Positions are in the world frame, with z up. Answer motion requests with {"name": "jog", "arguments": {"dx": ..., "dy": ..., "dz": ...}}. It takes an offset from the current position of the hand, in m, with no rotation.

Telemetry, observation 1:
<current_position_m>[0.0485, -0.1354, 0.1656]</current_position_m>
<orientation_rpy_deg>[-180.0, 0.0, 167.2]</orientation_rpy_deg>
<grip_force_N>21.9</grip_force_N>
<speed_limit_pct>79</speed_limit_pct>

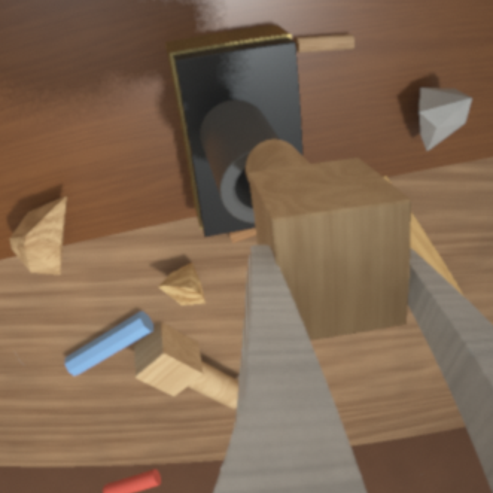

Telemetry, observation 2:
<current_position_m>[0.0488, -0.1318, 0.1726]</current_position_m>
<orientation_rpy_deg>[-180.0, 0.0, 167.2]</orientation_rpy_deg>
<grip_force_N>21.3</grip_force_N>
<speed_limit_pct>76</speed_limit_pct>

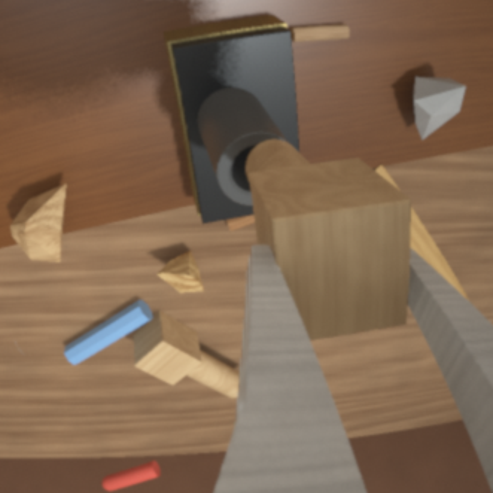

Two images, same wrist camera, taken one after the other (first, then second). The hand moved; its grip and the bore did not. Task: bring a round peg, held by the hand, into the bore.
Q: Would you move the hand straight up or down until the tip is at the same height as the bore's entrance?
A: {"name": "jog", "arguments": {"dx": 0.0000, "dy": 0.0000, "dz": -0.0164}}

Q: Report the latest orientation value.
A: [-180.0, 0.0, 167.2]
